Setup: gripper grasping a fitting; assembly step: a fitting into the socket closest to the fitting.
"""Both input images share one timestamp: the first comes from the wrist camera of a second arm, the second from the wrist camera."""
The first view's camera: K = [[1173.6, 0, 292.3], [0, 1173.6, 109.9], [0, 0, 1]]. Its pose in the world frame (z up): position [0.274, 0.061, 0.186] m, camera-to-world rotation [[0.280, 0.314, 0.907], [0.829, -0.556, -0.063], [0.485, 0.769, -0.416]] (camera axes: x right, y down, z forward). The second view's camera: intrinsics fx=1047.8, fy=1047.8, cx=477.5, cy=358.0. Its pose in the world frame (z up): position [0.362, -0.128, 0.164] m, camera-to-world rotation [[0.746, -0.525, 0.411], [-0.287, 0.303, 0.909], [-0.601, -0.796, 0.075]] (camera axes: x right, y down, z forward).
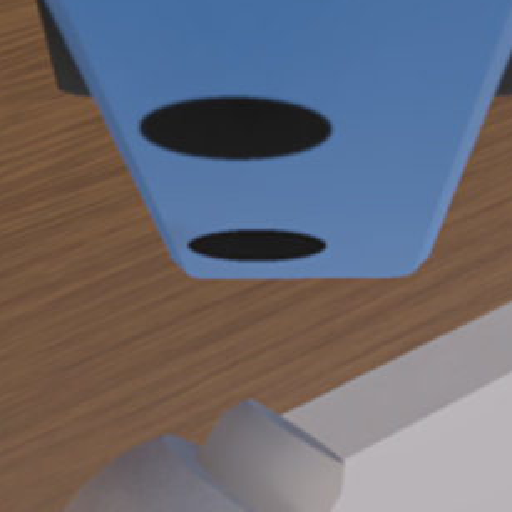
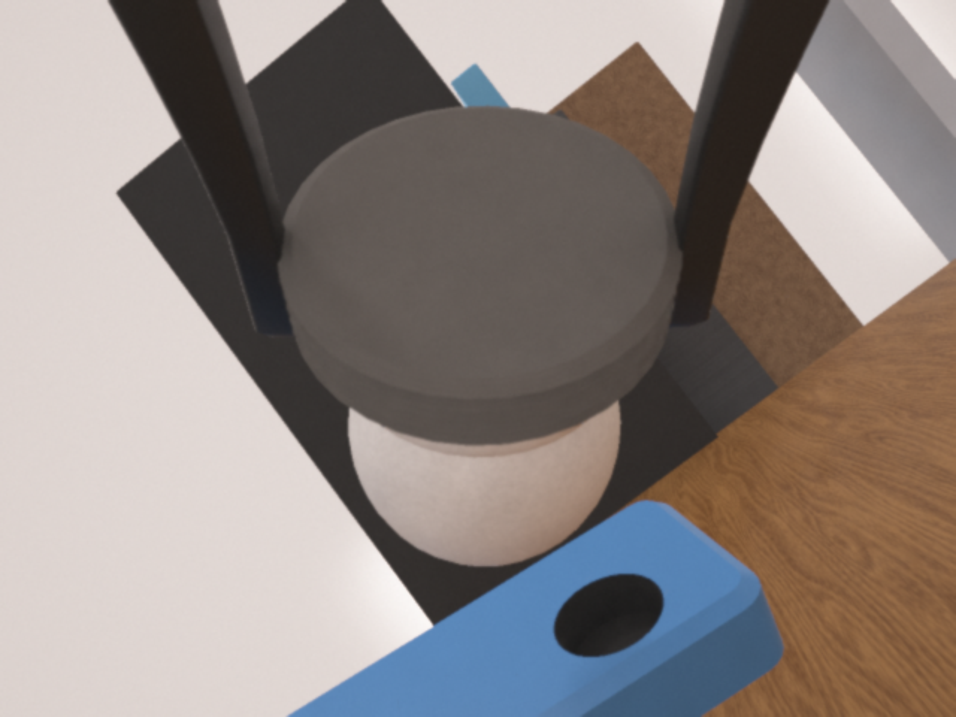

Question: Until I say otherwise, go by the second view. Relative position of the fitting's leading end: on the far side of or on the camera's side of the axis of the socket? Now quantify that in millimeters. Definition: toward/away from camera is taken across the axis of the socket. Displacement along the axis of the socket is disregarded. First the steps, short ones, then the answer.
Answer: The second view: tip at (486, 511), socket at (607, 613)
The first view: tip at (295, 430), socket at (257, 246)
Let g be the gap along the axis, d the offset away from the second view's camera, and s the offset to the right in the second view
s ≈ -10.4 mm
In the second view it looks 22.1 mm out along the axis: 0.78 g + 0.62 d + 0.02 s = 22.1
In the first view it looks 4.8 mm across the axis (right is positive): 0.99 d - 0.11 s = 4.8
Solving: g = 25.7 mm, d = 3.7 mm
=> 3.7 mm to the far side

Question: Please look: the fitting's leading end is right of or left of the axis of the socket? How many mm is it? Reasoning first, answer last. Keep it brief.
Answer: Tip at (486, 511), socket at (607, 613)
Gap along the axis ≈ 25.6 mm
Pushed straight in, it lands at (545, 628)
Its miss has a component of 62.4 px left
Scale that way ≈ 5.98 px/mm
Offset = 62.4 / 5.98 = 10.4 mm
=> 10.4 mm left

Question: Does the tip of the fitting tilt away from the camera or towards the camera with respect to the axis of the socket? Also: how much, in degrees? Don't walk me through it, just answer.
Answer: 32° away
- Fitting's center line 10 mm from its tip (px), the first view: (251, 501)
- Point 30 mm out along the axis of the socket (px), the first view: (256, 472)
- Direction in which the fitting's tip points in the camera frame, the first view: [0.54, -0.83, 0.14]
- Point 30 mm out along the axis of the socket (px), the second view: (541, 470)
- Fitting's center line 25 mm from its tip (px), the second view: (484, 422)
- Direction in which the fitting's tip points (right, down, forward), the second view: [0.02, 0.61, 0.79]
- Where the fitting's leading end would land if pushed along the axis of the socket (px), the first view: (294, 228)
